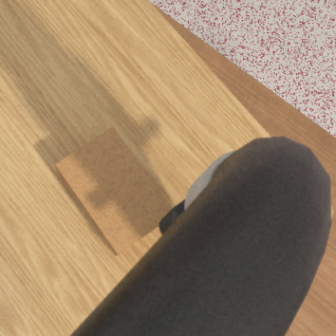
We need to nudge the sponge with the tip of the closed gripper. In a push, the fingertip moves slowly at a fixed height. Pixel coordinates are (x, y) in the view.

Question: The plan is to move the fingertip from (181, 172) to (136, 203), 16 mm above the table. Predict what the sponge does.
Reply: It slides, and turns clockwise by about 25° (seen from above).
